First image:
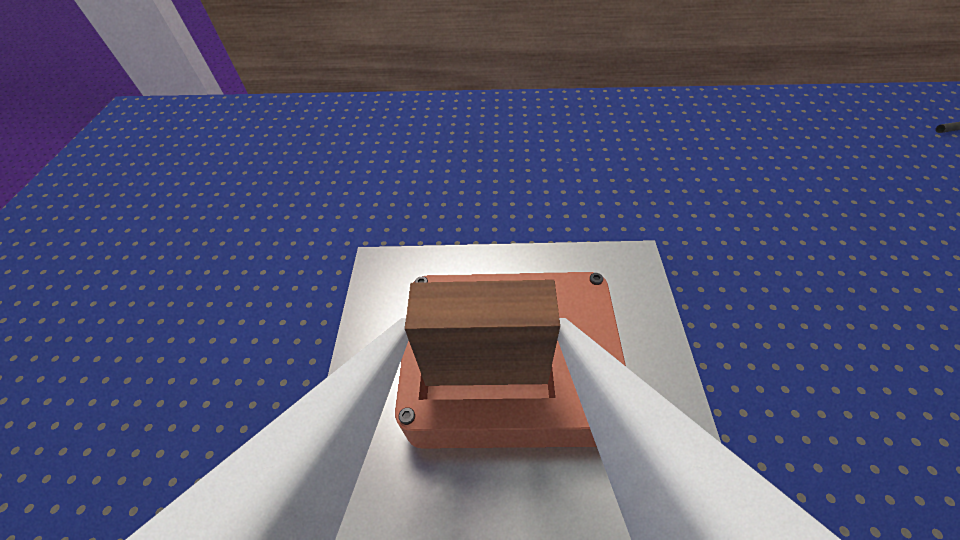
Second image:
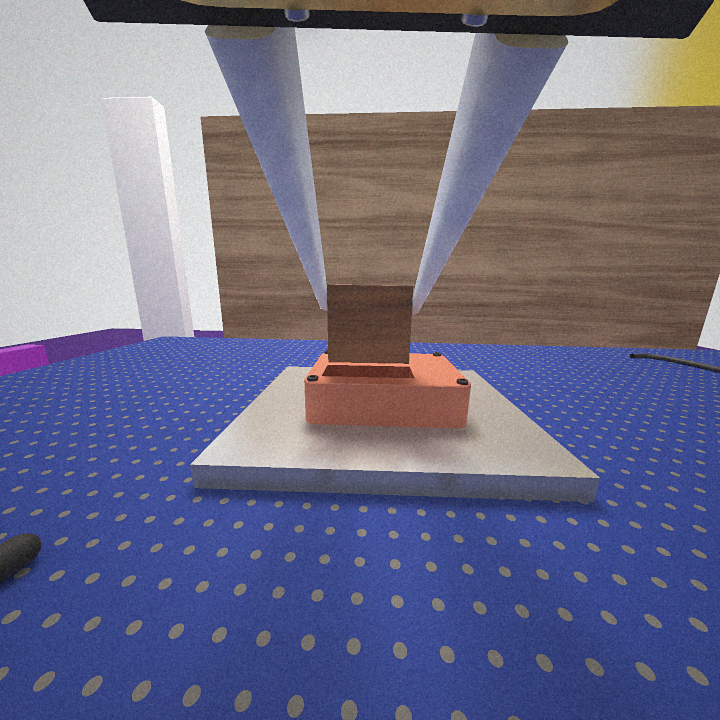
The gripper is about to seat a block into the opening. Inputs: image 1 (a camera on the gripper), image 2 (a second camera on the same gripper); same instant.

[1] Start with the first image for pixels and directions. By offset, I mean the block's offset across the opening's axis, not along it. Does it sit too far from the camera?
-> No.
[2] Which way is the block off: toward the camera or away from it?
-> Toward the camera, 1 mm.
